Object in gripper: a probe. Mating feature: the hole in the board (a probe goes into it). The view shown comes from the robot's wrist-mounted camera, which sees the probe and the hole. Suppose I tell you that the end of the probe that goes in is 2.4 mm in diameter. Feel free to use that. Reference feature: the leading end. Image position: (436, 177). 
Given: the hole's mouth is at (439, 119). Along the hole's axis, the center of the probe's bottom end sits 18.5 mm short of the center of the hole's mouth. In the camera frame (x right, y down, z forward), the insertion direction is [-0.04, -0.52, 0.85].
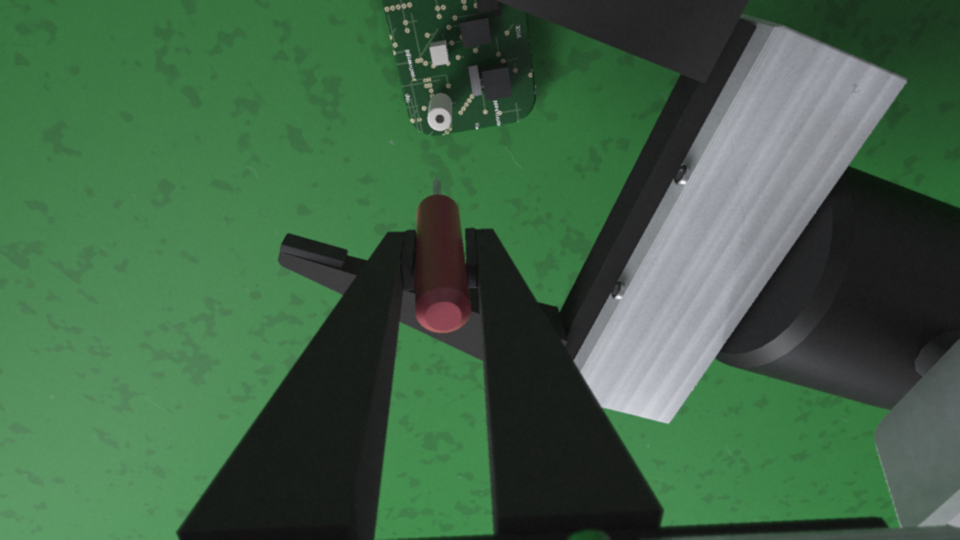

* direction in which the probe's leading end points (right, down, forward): [-0.09, -0.52, 0.85]
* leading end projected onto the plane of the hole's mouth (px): (437, 155)
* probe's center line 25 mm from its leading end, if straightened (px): (433, 216)
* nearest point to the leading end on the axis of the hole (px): (438, 139)

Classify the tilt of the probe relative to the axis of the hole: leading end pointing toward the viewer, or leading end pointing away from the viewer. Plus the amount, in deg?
0 degrees

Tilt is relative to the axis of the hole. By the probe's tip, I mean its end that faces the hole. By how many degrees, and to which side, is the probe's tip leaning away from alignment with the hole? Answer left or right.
3 degrees, left

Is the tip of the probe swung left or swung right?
It's swung left.

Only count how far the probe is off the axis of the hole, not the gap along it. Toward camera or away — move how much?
11.7 mm toward the camera.
